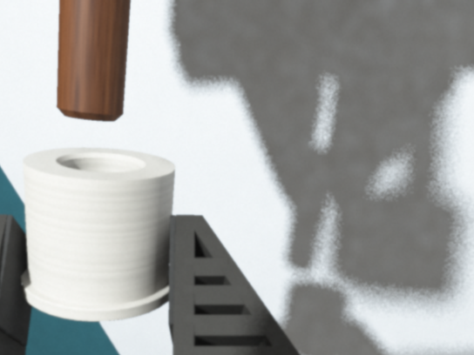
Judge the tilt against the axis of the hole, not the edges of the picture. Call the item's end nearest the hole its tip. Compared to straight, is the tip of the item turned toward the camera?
Yes
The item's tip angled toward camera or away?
toward
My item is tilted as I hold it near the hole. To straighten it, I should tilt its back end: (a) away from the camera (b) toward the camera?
b
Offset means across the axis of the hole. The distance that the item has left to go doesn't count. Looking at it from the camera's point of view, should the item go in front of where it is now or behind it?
front
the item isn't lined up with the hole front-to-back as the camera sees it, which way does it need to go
forward, toward the camera
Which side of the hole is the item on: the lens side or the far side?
the far side
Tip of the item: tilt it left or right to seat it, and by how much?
Right by 3°
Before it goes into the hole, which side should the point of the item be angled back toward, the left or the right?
It should be angled back toward the right.
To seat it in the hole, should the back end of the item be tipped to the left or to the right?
left
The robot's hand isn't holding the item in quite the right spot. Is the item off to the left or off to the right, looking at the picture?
It's off to the left.
